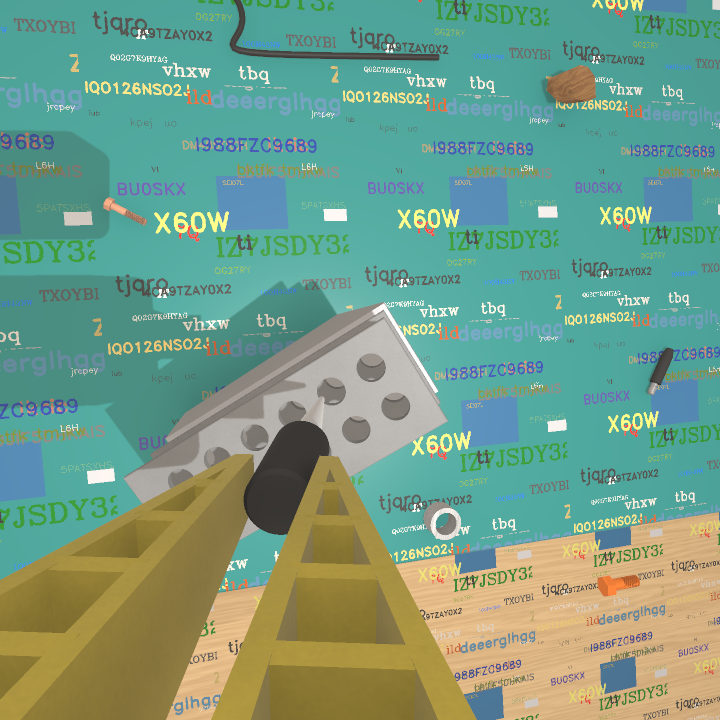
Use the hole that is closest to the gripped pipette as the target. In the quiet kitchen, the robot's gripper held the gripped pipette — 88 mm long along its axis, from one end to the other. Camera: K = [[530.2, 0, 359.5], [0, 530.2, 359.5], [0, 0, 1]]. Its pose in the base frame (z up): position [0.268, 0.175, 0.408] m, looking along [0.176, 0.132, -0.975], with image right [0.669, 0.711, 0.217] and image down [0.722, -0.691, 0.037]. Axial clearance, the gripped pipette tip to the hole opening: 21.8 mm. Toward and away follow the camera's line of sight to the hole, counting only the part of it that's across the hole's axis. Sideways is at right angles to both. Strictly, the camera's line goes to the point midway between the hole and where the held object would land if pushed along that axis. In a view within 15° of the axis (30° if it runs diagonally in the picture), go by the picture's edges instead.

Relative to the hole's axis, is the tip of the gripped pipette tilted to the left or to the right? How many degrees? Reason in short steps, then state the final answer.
Tip at [321, 398]
50 mm back along its center line: [302, 444]
If it were straight, that would be at [303, 444]
The difference has a component of 0.6 px to the left
At about 3.4 px/mm, that's 0.6 / 3.4 = 0.2 mm
Its rear end leans asin(0.2 / 50) = 0° that way
So: 0°

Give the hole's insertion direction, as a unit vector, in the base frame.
[0.05, 0.29, -0.95]

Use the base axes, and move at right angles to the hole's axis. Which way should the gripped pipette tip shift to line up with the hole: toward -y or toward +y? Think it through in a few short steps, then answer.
Move to the right ≈ 2.6 mm, along [0.89, 0.43, 0.18]
Move further from the camera ≈ 2.1 mm, along [0.46, -0.85, -0.24]
y: 2.6 × 0.43 + 2.1 × -0.85 = -0.7 mm
So: -y

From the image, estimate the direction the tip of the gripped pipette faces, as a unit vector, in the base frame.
[0.06, 0.30, -0.95]

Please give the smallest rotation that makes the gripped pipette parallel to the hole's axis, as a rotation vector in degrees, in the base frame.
[0, 0, 0]

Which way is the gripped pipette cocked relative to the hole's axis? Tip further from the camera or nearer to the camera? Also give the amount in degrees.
0°

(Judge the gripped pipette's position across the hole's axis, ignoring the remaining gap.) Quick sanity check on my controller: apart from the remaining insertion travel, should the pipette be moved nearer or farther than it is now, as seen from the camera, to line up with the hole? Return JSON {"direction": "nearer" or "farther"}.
{"direction": "farther"}

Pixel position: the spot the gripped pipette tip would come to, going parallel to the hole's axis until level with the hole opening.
[327, 385]

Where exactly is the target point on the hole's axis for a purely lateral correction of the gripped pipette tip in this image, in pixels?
[326, 406]
